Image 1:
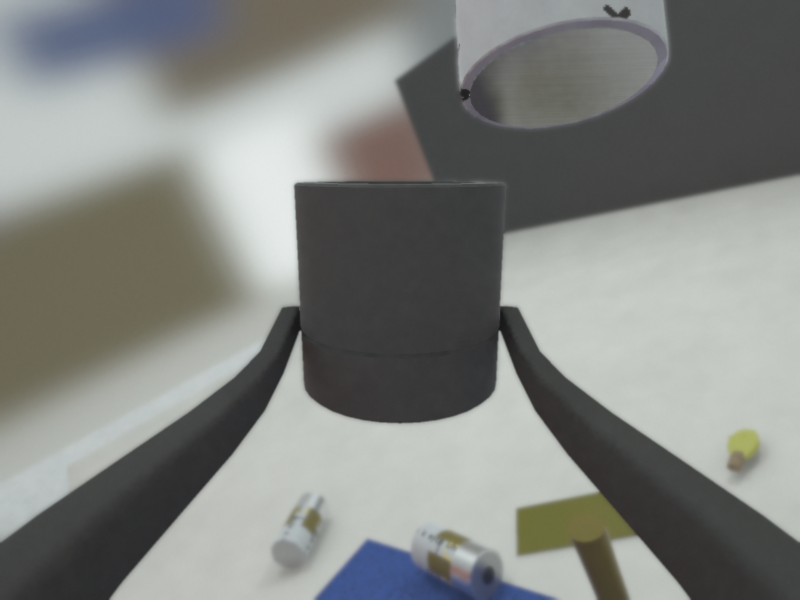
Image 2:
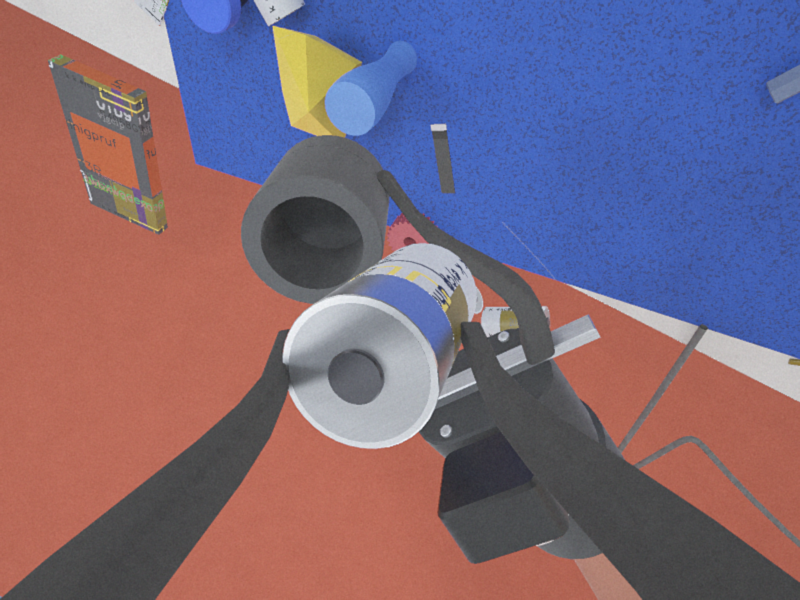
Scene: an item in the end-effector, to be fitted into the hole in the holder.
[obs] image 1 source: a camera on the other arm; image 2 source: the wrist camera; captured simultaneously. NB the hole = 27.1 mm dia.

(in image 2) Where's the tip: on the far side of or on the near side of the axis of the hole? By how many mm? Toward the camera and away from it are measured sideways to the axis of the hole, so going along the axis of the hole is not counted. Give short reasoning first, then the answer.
Image 2: tip at (424, 295), hole at (312, 245)
Image 1: tip at (558, 85), hole at (400, 182)
Let g be the gap along the axis, d the offset away from image 2's camera, and s the offset to the right in image 2
s ≈ 30.2 mm
In image 2 it looks 1.4 mm out along the axis: 0.48 g + 0.85 d - 0.2 s = 1.4
In image 1 it looks 12.4 mm out along the axis: 1.0 g - 0.01 d - 0.01 s = 12.4
Solving: g = 12.7 mm, d = 1.6 mm
Answer: 1.6 mm to the far side
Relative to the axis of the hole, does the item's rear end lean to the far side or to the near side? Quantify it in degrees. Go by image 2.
14° to the near side
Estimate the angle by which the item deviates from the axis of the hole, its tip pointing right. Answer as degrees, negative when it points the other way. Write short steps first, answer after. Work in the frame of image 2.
Tip at (424, 295)
50 mm back along its center line: (357, 375)
If it were straight, that would be at (428, 456)
The difference has a component of 85.7 px left
At about 6.2 px/mm, that's 85.7 / 6.2 = 13.8 mm
Its rear end leans asin(13.8 / 50) = 16° that way, so its tip points right
Answer: 16
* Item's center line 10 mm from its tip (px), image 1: (553, 16)
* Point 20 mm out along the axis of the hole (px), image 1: (400, 61)
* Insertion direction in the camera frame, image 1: [0.00, 0.97, 0.24]
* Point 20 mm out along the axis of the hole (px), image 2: (297, 284)
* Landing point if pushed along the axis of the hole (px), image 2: (423, 270)
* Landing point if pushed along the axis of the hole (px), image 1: (551, 185)
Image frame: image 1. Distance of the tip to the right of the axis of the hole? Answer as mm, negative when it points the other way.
23.6
